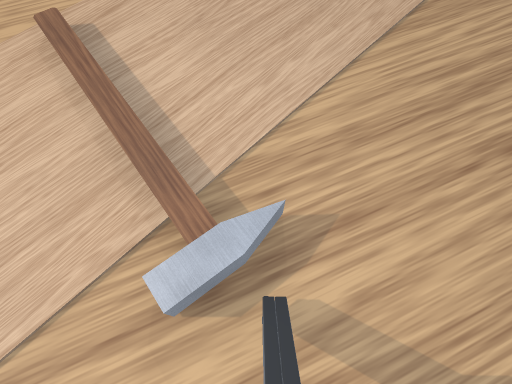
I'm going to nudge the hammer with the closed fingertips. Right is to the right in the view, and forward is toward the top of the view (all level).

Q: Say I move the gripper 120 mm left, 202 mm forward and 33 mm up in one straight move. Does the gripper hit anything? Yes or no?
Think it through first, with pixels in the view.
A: Path of the gripper's tip: (274, 309) to (100, 2)
Height above the table: 6 mm to 39 mm
After 22 mm, a finger hits the hammer at (242, 259).
Answer: Yes

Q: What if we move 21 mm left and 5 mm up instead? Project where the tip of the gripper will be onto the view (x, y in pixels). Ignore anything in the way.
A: (233, 308)

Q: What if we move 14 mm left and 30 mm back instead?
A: (246, 374)

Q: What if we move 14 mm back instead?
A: (274, 338)
